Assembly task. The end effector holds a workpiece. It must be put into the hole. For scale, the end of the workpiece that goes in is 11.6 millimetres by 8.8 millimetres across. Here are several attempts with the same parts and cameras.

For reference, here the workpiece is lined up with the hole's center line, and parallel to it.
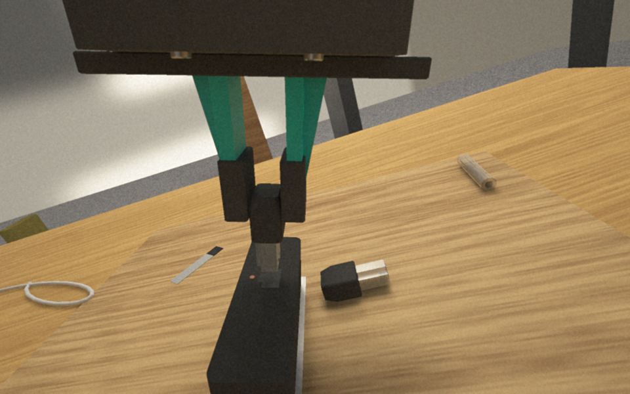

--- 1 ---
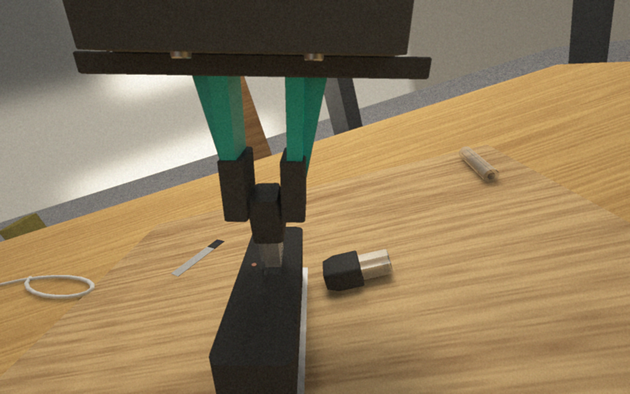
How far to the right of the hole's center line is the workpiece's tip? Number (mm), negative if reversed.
+0.4
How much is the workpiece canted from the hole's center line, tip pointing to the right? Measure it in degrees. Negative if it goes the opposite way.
+4
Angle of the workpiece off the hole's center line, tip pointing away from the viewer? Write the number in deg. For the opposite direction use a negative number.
+8
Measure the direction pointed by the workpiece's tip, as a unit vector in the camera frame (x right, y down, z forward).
[0.03, 0.84, 0.55]

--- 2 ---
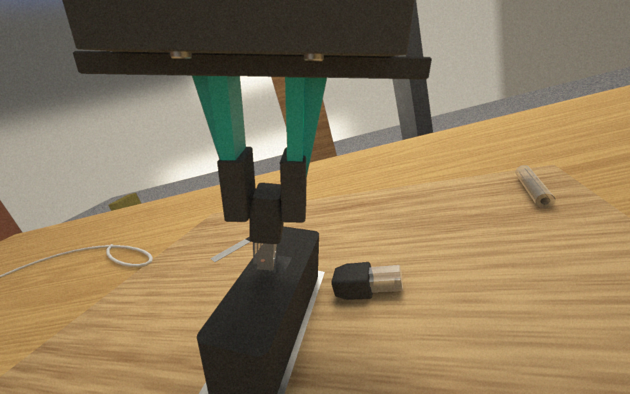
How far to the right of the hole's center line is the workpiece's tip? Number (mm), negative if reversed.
-5.9
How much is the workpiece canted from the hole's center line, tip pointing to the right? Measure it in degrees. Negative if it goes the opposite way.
-4
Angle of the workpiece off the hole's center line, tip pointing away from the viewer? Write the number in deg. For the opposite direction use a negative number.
+4
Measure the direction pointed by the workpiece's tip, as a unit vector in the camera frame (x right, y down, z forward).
[-0.09, 0.88, 0.46]

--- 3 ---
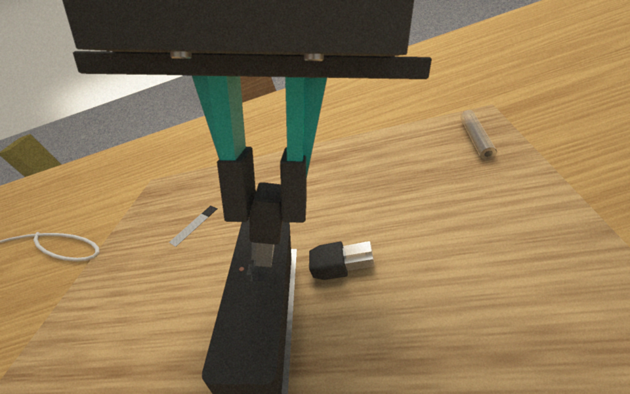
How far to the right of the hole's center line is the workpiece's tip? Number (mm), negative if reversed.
+2.9
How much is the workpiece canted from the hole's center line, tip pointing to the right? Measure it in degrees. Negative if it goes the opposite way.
-9
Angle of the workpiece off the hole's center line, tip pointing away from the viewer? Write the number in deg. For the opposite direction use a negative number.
-5
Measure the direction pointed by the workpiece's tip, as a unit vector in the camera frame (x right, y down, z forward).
[-0.14, 0.83, 0.55]

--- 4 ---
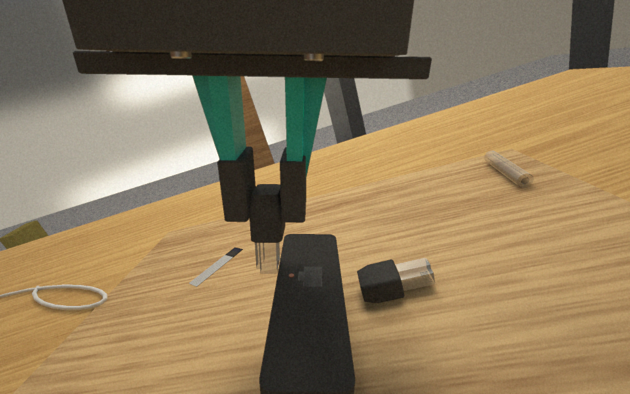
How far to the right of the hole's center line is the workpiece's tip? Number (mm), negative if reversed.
-17.1
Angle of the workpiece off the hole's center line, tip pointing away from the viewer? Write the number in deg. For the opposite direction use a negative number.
-4
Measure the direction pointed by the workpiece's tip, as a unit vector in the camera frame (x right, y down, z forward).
[-0.01, 0.94, 0.33]

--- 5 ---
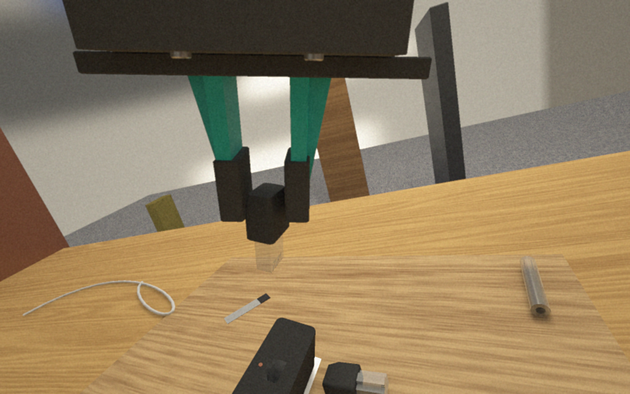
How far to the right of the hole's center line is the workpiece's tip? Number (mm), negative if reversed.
+0.3
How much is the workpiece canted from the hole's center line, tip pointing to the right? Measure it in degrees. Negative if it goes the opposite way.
0
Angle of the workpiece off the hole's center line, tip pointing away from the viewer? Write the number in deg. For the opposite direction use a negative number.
0
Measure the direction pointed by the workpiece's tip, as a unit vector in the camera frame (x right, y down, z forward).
[-0.02, 0.91, 0.40]

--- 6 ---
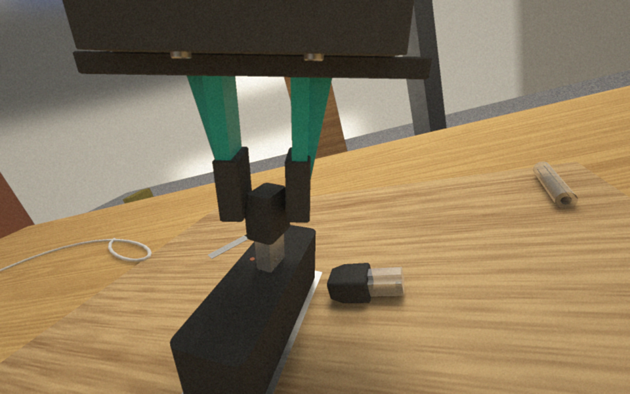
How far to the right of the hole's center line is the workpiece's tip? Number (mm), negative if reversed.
+0.1
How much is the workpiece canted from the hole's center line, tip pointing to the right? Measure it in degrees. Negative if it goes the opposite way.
0
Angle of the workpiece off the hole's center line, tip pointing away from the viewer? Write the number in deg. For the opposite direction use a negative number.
0
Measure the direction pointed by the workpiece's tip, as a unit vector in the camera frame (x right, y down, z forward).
[-0.02, 0.91, 0.42]

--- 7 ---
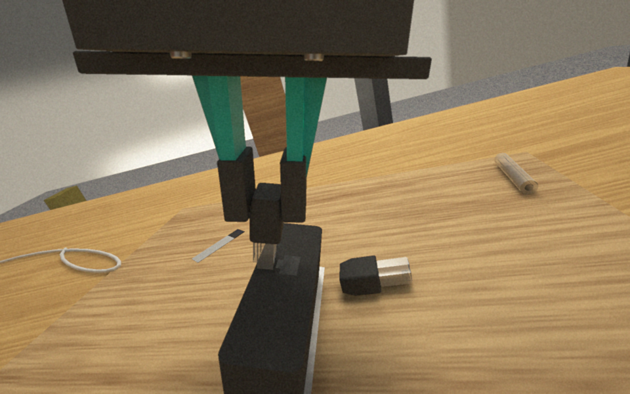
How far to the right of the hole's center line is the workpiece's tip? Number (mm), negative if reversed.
-9.9
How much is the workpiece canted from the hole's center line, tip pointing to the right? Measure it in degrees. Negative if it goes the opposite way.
-2
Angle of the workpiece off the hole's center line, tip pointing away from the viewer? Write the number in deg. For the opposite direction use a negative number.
+3
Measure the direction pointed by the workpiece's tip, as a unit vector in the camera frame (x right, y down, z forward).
[-0.10, 0.87, 0.48]
